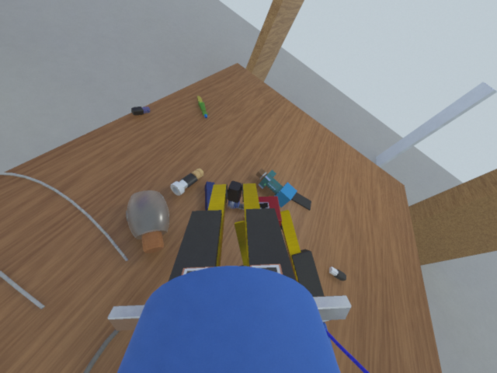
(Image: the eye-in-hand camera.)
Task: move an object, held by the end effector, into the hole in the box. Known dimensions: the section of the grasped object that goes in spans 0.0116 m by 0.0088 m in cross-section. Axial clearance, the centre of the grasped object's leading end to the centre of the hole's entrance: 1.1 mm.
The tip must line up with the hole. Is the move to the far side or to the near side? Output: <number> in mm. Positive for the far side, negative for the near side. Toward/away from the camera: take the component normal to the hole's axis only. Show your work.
Tip at (234, 204), hole at (263, 205)
Gap along the axis ≈ 1.1 mm
Pushed straight in, it lands at (234, 205)
Its miss has a component of 0.8 px to the near side
Scale that way ≈ 0.7 px/mm
Offset = 0.8 / 0.7 = 1.1 mm
Answer: 1.1
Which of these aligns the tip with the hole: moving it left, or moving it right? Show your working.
Tip at (234, 204), hole at (263, 205)
Gap along the axis ≈ 1.1 mm
Pushed straight in, it lands at (234, 205)
Its miss has a component of 29.1 px left
Scale that way ≈ 0.85 px/mm
Offset = 29.1 / 0.85 = 34.2 mm
Answer: Right
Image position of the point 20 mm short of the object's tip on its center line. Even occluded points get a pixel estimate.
(234, 194)
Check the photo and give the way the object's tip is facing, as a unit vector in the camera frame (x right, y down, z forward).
[-0.08, 0.62, 0.78]
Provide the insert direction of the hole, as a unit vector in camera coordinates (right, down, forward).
[0.00, 0.62, 0.78]
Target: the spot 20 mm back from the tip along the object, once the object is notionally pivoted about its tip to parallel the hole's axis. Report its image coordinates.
(233, 194)
